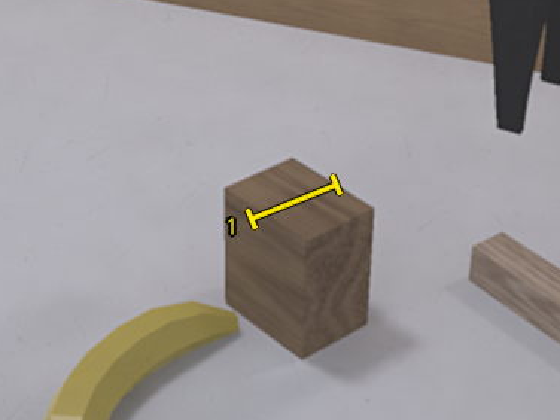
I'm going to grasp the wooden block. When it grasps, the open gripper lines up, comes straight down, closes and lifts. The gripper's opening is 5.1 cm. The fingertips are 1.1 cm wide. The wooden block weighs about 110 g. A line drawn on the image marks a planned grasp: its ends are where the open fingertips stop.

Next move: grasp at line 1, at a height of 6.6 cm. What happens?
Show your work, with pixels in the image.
Open fingertips: (251, 219) and (336, 184)
Way in: clear.
The fingers overlap it by 0.4 cm from their tips.
Width at the pads: 4.4 cm
Once gripped, the pads press on it head-on.
Weight: about 110 g
Center of mass: (297, 257), 0.3 cm horizontally from the middle of where it's gripped
The pads can hold that.
Answer: It's held firmly, and lifts cleanly.
